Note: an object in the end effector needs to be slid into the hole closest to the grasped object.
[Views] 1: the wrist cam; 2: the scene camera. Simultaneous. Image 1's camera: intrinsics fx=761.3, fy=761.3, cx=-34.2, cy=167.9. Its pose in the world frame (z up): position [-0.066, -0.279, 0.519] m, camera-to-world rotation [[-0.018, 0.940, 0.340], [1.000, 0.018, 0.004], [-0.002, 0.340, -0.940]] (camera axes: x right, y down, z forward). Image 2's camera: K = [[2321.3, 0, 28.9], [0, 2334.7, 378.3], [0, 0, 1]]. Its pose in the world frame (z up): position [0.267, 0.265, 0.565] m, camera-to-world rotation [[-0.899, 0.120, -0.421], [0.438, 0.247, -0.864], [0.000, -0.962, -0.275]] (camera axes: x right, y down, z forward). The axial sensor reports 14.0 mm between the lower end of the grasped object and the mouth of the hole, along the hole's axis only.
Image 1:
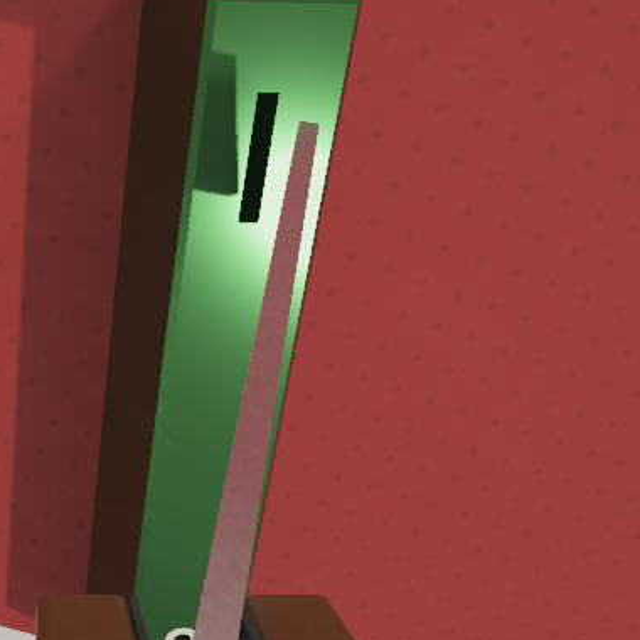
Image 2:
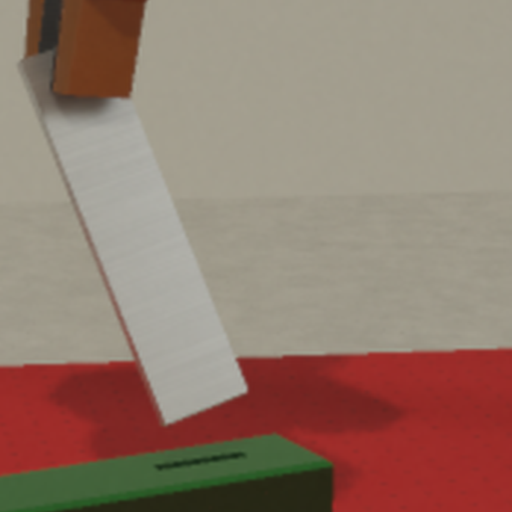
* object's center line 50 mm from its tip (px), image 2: (131, 225)
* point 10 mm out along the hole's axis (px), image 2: (201, 423)
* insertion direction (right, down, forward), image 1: [0.00, -0.34, 0.94]
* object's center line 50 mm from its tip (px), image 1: (257, 393)
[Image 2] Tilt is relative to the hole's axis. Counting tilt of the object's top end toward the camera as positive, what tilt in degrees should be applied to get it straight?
16°
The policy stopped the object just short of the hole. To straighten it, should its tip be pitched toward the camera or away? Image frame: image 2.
Its tip should be pitched away from the camera.
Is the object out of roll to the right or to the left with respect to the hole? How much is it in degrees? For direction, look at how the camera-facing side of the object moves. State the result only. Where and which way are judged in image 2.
right, 1°
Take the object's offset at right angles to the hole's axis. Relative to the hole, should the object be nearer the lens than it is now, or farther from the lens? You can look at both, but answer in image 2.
Farther
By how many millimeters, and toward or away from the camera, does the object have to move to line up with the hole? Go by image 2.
1.2 mm away from the camera.
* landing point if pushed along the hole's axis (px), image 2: (204, 462)
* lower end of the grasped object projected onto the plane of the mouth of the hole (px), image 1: (265, 159)
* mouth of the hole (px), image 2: (200, 460)
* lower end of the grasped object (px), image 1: (295, 186)
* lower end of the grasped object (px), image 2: (205, 409)
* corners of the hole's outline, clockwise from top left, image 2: (151, 465), (240, 451), (249, 456), (159, 470)
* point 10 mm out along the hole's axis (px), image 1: (278, 178)
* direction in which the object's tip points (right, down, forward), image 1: [0.42, -0.49, 0.76]
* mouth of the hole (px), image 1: (257, 159)
